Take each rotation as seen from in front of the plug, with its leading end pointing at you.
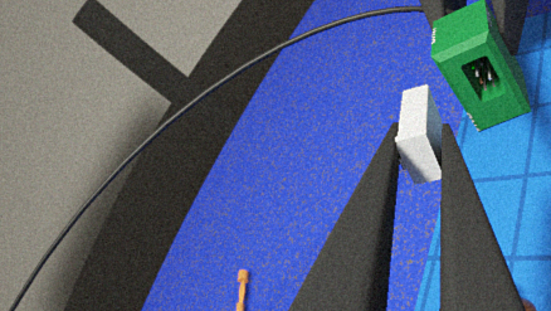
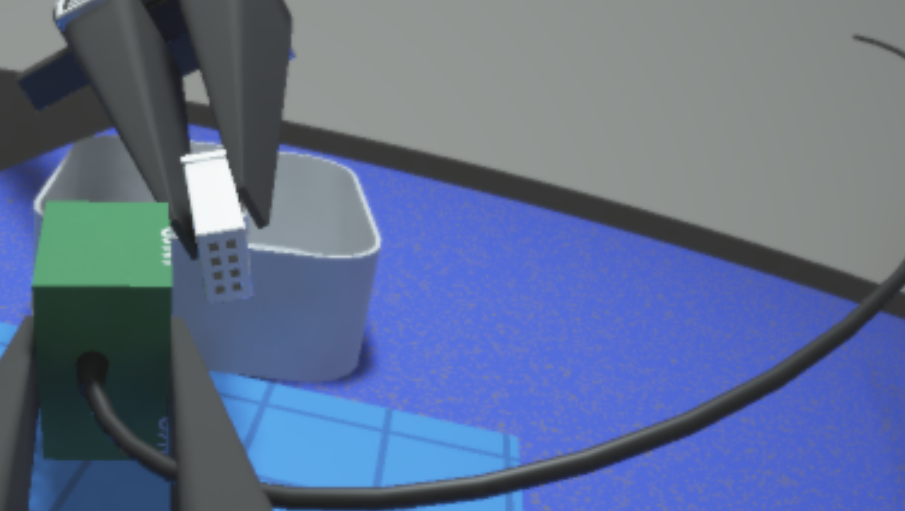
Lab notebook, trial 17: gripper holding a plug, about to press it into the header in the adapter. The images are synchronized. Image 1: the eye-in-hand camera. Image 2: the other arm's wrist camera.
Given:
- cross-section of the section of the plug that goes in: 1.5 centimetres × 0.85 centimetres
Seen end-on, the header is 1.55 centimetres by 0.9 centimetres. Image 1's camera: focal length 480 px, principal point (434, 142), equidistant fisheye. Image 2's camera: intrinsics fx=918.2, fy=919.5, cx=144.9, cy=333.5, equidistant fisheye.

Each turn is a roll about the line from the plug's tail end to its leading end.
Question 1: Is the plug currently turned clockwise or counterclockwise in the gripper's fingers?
clockwise
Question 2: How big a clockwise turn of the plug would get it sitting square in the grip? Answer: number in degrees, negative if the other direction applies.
-19
